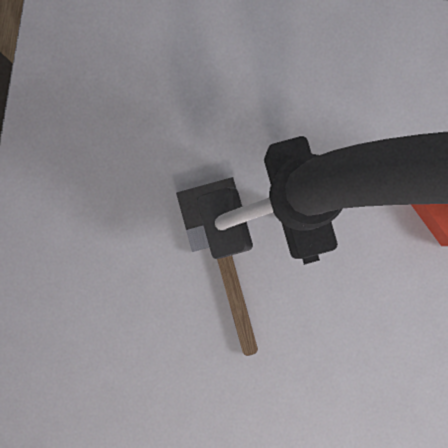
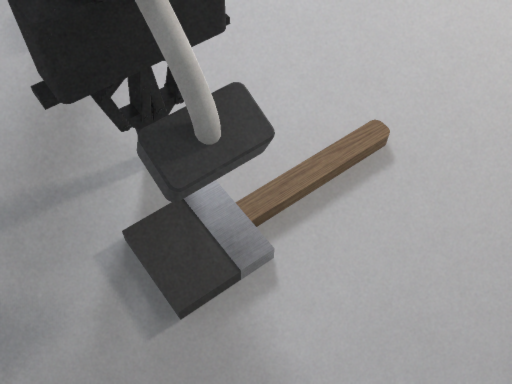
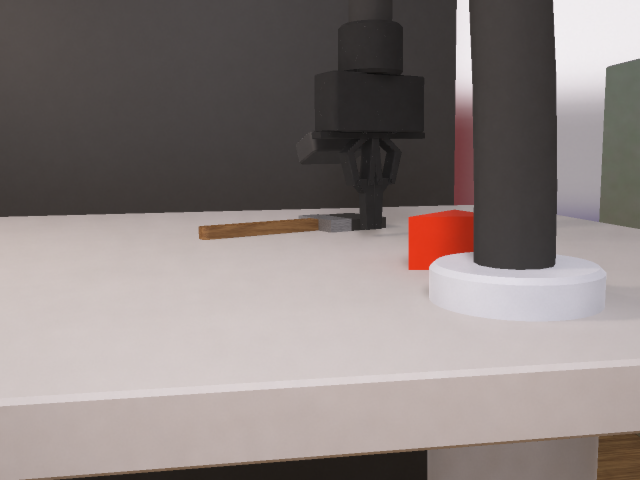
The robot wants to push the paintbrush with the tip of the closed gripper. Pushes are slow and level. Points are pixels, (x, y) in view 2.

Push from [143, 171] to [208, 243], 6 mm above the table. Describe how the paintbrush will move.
It slides, and turns counterclockwise by about 15° (seen from above).
